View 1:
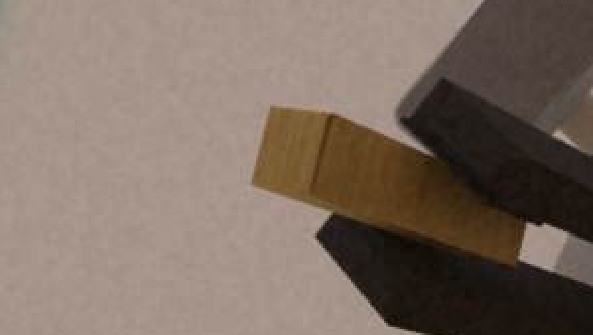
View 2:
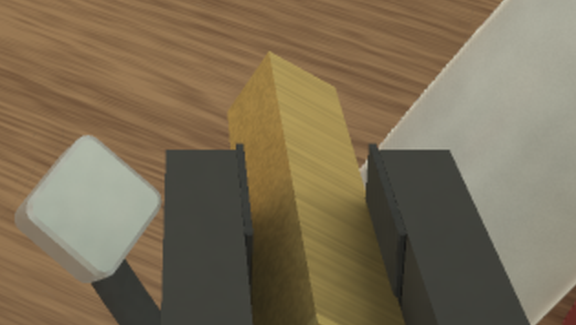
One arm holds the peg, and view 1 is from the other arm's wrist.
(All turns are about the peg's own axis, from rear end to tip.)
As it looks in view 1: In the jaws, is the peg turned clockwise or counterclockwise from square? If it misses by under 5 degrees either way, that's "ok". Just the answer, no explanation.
counterclockwise
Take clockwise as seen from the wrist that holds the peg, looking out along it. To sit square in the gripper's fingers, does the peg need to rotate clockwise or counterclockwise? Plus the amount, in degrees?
30.8 degrees counterclockwise
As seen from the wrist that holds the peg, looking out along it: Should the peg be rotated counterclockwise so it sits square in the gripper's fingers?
yes
